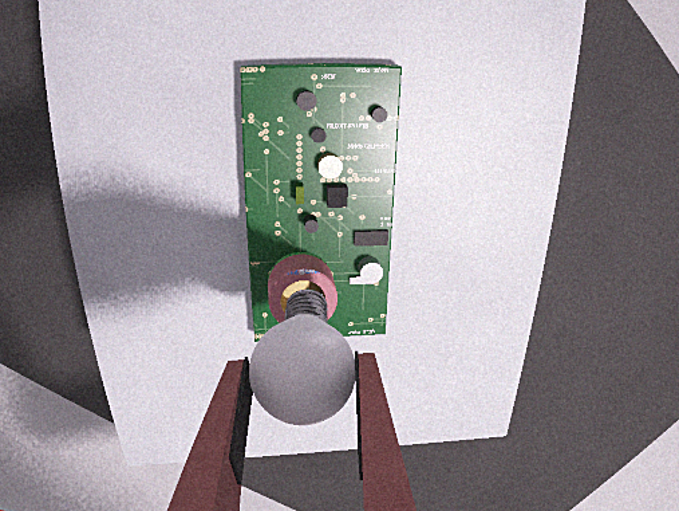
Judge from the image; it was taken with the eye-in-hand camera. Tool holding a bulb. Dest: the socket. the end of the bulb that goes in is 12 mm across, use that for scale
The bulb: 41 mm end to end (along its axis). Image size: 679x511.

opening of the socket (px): [303, 301]
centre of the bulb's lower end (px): [307, 305]
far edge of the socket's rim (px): [306, 320]
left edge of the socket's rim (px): [280, 304]
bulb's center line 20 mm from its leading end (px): [303, 351]
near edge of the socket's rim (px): [300, 281]
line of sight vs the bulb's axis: 37°
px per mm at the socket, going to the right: 3.4
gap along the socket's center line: 6.0 mm
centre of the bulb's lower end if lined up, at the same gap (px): [304, 310]
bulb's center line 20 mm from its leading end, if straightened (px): [312, 342]
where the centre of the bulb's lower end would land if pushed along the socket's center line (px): [305, 295]

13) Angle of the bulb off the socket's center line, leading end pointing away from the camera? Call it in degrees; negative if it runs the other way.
-8

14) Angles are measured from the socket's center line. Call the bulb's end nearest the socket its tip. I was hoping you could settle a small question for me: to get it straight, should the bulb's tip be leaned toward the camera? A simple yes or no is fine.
No

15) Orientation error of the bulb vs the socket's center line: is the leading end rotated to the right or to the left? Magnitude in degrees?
8° right

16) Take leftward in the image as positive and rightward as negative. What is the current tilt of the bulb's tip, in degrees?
-8°

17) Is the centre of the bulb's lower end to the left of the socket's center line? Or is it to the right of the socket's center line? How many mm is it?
0.9 mm right

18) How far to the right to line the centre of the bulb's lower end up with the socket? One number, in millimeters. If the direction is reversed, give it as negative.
-0.9

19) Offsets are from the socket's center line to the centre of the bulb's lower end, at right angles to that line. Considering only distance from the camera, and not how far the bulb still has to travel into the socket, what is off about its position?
It is too close to the camera

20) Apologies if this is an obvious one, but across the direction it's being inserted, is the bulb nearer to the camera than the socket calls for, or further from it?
nearer
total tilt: 11°
